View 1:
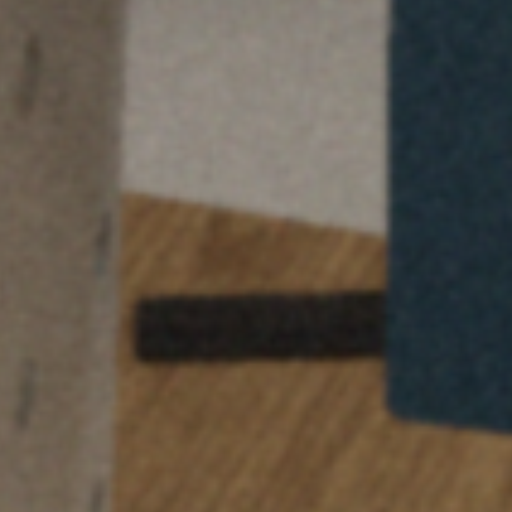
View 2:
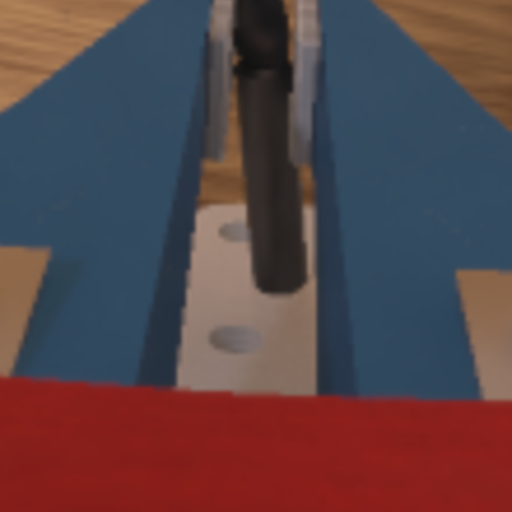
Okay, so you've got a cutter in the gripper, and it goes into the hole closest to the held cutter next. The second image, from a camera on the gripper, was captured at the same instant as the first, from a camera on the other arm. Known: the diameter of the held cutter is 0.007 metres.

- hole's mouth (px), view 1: (103,246)
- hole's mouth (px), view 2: (236,339)
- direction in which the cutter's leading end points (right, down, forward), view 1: [-0.98, 0.00, 0.19]
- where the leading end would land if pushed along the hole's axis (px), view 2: (279,317)
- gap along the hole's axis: 4.7 mm
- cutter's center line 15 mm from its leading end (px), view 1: (283,327)
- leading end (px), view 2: (281,284)
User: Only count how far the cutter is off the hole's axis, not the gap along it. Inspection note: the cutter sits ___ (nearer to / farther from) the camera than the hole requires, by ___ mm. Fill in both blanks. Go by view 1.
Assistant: Nearer to, 1.6 mm
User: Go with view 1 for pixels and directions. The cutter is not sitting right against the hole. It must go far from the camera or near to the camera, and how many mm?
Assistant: Far from the camera, by 1.6 mm.
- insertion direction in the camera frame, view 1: [-0.96, -0.15, 0.22]
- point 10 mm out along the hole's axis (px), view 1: (199,257)
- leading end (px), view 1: (135,331)
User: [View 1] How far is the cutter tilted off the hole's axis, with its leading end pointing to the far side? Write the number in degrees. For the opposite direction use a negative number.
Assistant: -3
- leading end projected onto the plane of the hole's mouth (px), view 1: (90,325)
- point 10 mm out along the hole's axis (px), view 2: (240,267)
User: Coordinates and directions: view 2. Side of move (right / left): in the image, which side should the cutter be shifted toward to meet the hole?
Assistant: Left
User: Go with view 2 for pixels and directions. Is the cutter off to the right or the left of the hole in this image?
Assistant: The right
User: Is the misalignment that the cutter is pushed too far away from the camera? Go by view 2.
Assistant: Yes
